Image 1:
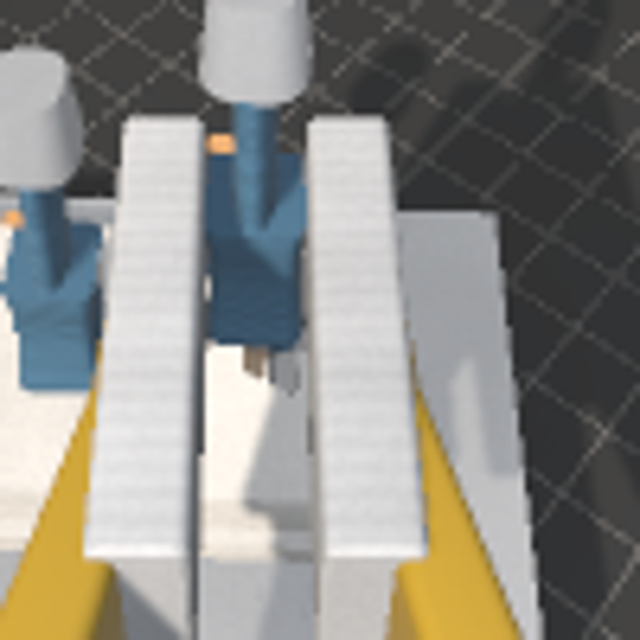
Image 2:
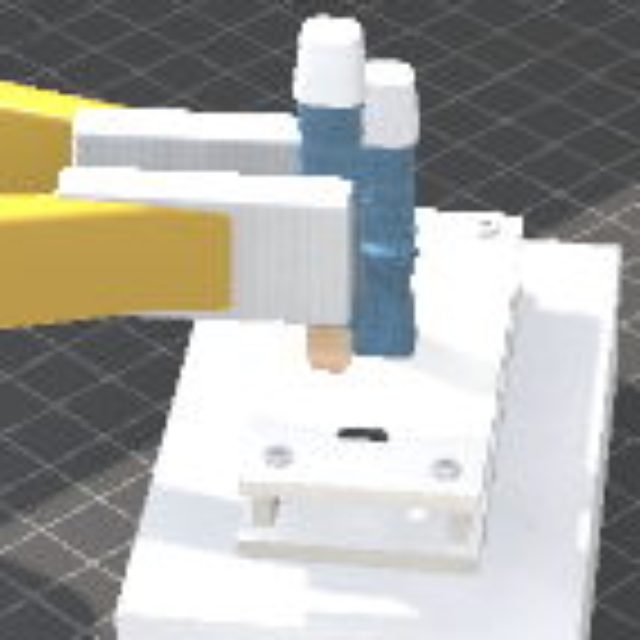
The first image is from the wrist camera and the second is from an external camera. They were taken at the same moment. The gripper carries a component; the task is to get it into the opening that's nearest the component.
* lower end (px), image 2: [329, 369]
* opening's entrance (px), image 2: [363, 433]
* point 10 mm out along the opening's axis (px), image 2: [363, 375]
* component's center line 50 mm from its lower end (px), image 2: [330, 74]
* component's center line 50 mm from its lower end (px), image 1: [256, 38]
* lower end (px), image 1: [256, 361]
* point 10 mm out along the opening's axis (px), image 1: [284, 312]
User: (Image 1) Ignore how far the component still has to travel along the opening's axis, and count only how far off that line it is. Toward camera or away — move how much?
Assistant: 5.5 mm away from the camera.
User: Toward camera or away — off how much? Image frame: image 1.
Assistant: 5.5 mm toward the camera.
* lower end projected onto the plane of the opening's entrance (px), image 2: [328, 419]
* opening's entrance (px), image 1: [283, 362]
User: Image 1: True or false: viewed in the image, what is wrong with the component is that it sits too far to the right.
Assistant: False
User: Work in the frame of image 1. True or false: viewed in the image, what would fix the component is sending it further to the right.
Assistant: True
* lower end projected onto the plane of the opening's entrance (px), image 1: [256, 403]
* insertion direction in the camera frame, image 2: [0.00, 0.93, 0.36]
